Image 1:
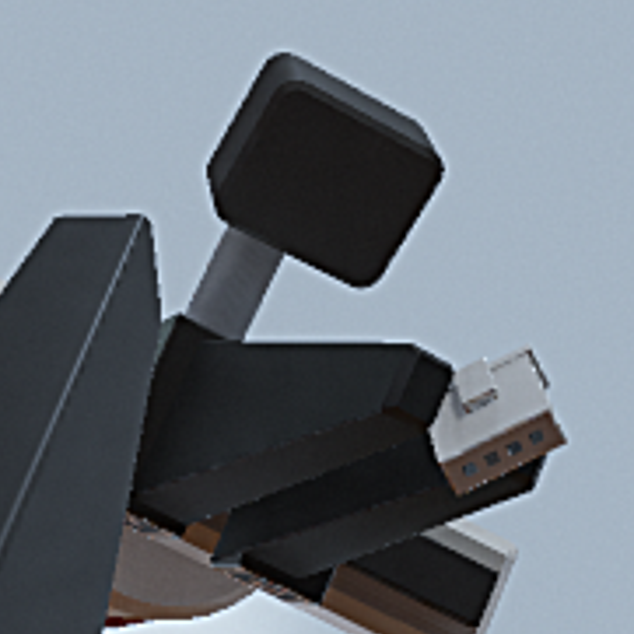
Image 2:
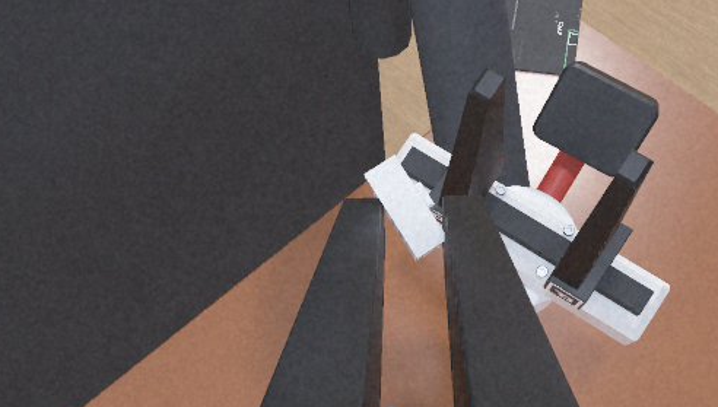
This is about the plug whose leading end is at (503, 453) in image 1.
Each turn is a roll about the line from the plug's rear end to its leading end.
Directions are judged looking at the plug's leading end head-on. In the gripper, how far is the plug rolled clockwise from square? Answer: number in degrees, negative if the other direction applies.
31
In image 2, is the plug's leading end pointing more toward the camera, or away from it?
away
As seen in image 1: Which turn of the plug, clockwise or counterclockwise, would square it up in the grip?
counterclockwise
